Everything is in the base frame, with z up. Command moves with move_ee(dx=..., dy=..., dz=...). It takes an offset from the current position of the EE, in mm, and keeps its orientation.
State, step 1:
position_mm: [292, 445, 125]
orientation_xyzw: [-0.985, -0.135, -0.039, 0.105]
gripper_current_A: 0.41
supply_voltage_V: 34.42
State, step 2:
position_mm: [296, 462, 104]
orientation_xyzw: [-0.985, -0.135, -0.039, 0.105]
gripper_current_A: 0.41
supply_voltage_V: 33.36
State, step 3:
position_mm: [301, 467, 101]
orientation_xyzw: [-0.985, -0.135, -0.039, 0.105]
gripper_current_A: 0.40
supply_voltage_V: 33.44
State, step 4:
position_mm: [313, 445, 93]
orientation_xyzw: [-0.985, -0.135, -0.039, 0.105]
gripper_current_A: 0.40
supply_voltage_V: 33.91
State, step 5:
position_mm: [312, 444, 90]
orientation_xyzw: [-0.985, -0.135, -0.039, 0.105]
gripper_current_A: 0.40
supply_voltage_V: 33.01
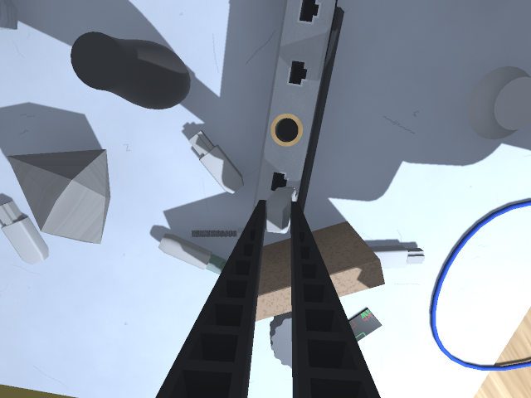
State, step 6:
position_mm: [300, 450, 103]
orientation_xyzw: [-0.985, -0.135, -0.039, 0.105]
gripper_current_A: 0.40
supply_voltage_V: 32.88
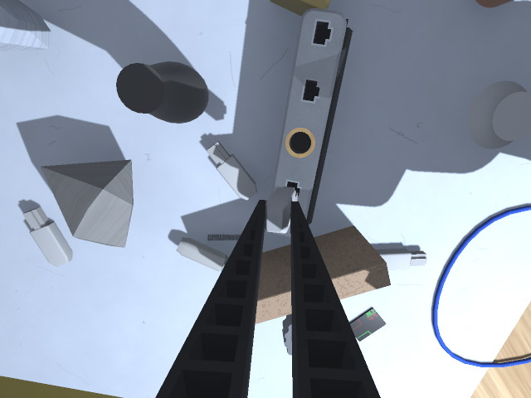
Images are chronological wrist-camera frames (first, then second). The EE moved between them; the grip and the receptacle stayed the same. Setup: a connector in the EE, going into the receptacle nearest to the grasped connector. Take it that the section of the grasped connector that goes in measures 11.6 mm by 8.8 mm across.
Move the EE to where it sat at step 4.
move_ee(dx=13, dy=-5, dz=-10)

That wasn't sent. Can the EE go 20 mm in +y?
move_ee(dx=0, dy=20, dz=0)
